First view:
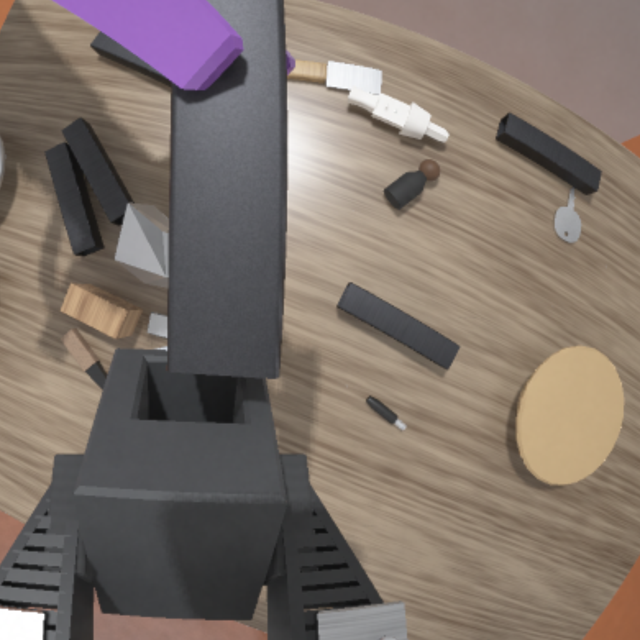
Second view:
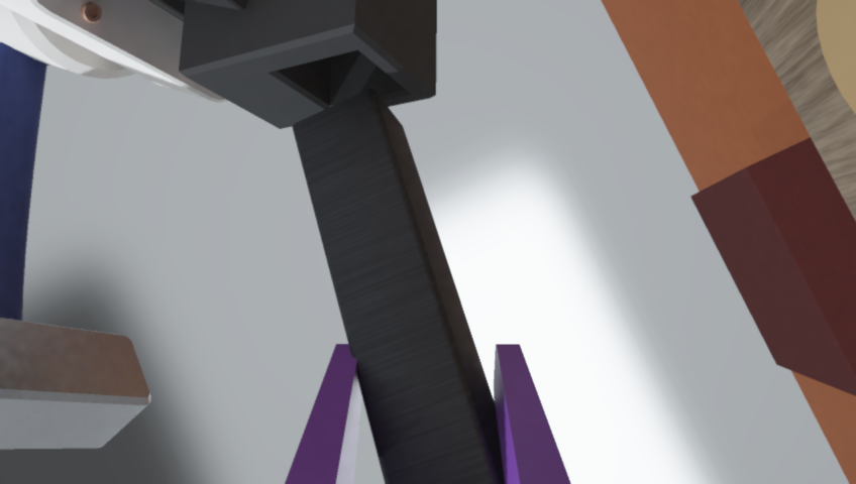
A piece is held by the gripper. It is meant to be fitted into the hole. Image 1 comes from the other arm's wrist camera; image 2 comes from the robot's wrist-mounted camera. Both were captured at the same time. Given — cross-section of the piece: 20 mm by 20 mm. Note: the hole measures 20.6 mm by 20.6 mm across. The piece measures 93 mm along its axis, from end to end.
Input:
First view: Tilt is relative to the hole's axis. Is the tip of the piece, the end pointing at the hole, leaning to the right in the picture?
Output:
Yes
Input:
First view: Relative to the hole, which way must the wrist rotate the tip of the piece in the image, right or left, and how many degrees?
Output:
Left, 1.8 degrees
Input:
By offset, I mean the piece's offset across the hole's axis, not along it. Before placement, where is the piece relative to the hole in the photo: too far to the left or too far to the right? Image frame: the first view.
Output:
It's too far to the right.
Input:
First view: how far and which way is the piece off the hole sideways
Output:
6.7 mm right
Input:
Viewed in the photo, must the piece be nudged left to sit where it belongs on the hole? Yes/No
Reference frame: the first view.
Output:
Yes
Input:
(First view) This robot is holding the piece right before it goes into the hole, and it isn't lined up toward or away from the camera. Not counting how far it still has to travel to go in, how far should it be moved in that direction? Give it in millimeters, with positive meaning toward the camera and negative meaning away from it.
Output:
-1.7 mm
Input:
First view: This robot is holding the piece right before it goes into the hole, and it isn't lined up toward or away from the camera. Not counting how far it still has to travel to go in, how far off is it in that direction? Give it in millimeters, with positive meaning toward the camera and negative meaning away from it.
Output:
+1.7 mm
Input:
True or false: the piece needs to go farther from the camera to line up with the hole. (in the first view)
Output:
True
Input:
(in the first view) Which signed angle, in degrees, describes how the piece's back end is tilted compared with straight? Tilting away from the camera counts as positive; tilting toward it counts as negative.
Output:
+19.8°
